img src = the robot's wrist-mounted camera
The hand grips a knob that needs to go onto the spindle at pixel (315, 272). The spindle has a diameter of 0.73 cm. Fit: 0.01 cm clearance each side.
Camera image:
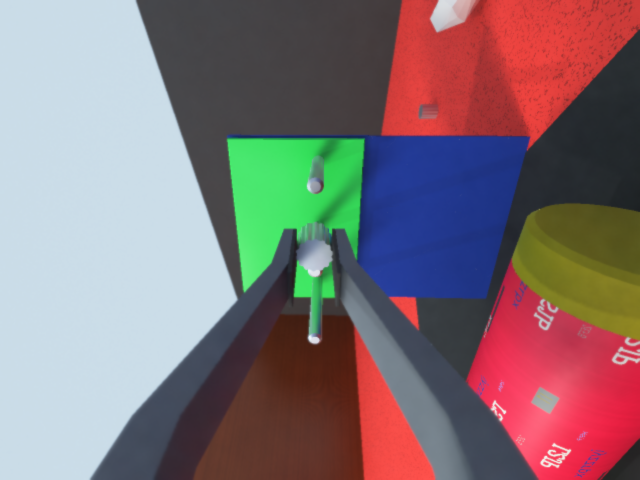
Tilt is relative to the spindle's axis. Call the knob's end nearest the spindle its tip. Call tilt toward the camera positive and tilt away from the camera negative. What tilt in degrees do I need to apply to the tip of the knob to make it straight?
-3°
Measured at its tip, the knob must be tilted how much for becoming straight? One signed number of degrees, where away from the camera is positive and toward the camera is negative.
+3°
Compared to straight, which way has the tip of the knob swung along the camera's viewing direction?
Toward the camera
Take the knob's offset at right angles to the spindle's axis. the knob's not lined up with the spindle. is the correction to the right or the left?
to the right
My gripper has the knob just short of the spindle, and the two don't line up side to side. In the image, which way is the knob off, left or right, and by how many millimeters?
Left, 1.4 mm
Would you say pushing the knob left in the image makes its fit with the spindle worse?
Yes
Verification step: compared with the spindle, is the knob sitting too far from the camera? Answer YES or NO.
NO
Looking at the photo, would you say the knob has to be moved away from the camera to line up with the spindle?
Yes
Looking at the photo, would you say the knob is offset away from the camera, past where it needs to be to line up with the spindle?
No
